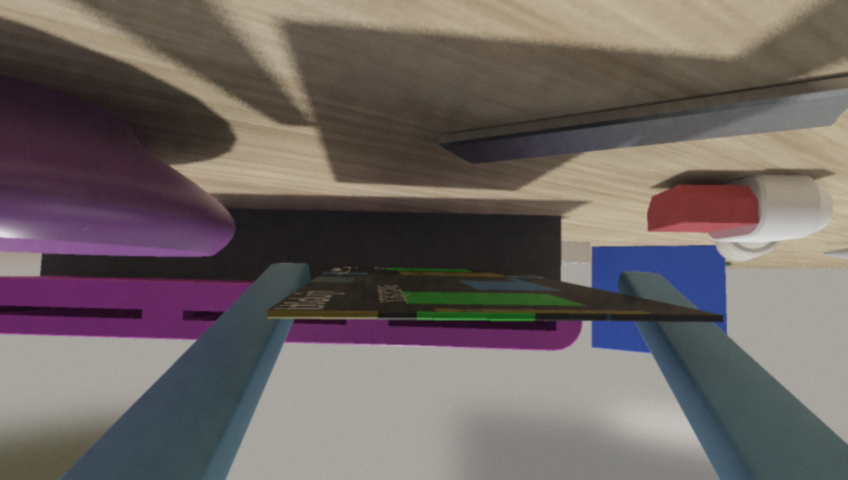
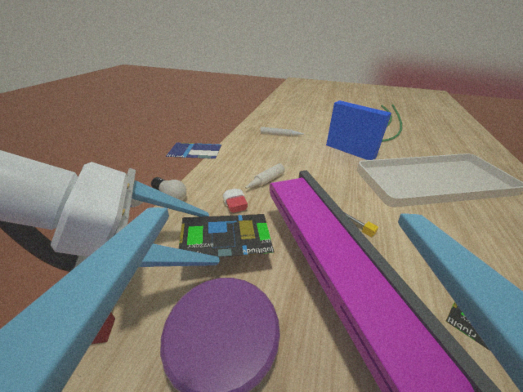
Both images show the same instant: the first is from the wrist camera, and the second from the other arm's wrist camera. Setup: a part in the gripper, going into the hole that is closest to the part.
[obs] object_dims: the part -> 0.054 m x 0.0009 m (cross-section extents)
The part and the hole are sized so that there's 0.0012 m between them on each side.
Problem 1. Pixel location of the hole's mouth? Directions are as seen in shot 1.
(472, 323)
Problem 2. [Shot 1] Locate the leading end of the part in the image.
(423, 270)
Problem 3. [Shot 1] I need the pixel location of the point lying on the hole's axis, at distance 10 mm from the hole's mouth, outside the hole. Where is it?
(474, 326)
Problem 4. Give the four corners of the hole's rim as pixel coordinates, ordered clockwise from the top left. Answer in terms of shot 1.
(388, 316), (556, 321), (556, 331), (388, 326)
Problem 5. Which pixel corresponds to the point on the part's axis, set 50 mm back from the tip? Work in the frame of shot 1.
(453, 286)
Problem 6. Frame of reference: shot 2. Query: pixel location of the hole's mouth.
(280, 205)
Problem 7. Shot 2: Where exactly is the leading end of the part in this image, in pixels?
(268, 231)
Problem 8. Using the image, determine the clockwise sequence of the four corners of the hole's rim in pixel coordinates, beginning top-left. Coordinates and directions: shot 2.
(271, 188), (291, 222), (291, 224), (271, 191)
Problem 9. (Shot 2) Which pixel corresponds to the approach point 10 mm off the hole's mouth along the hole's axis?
(271, 207)
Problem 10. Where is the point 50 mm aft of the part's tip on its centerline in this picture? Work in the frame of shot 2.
(218, 234)
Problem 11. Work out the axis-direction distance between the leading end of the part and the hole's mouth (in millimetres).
18.1 mm
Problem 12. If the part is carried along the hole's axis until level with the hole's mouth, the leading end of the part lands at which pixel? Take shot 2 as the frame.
(285, 228)
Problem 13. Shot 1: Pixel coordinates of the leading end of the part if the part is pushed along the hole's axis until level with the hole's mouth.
(424, 270)
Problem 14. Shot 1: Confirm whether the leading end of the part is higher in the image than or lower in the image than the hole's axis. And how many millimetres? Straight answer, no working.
Higher, 17.7 mm
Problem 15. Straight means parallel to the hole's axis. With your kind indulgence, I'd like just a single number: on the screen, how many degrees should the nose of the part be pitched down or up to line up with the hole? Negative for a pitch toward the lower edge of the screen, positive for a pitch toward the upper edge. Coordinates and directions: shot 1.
-4°
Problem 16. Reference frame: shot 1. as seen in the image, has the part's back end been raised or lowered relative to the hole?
it's been lowered.
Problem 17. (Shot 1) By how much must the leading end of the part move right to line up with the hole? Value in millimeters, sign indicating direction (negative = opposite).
+15.8
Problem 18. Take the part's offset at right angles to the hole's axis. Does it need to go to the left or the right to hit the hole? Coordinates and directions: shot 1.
right
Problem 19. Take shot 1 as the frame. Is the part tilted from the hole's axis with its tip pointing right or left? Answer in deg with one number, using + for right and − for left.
-8
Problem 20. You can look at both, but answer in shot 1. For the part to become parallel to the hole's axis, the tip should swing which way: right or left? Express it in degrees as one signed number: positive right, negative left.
+8
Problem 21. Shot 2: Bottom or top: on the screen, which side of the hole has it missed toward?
bottom
